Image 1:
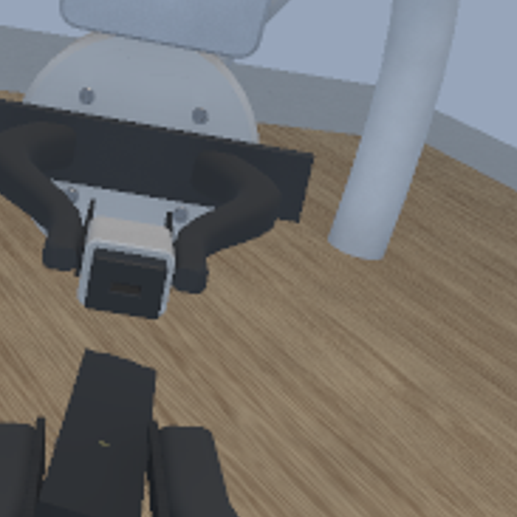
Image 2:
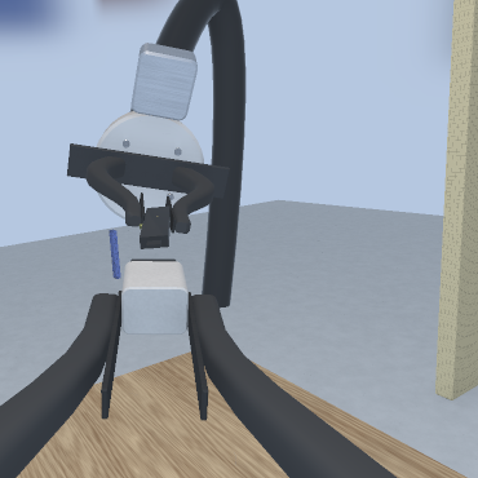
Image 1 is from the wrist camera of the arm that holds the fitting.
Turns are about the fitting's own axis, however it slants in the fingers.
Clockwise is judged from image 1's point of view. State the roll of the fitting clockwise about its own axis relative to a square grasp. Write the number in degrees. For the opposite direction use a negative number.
14.9

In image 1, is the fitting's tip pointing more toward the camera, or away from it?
Away

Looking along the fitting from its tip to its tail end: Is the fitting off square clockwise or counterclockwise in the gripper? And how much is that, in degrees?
Counterclockwise, 14.9 deg

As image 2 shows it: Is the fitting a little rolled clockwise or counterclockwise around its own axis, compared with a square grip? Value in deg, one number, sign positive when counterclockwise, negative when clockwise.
14.9
